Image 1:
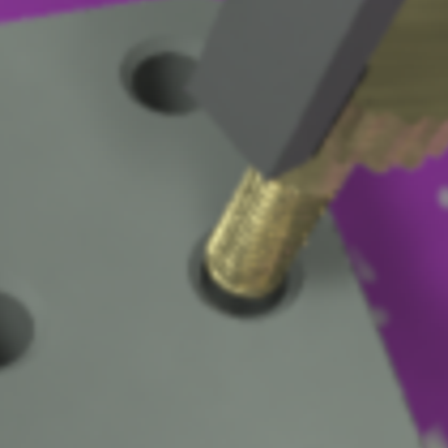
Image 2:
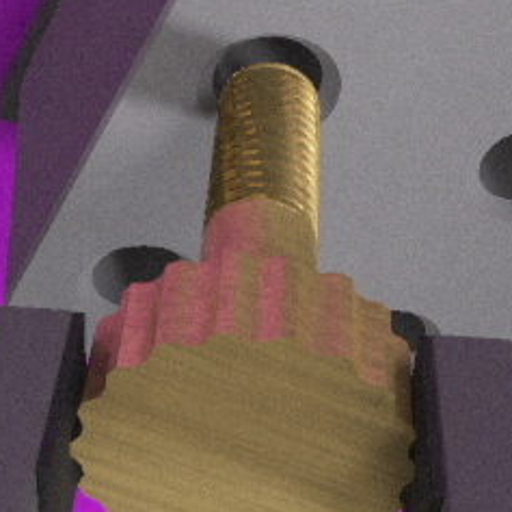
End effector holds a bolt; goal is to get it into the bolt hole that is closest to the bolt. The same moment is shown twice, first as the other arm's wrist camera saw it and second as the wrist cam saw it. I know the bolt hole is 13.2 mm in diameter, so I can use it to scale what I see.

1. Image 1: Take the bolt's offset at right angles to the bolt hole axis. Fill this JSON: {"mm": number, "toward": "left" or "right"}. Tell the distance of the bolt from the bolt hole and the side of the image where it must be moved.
{"mm": 0.6, "toward": "right"}

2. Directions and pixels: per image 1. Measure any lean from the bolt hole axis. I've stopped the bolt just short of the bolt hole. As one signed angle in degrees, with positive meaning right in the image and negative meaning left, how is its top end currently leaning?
11°
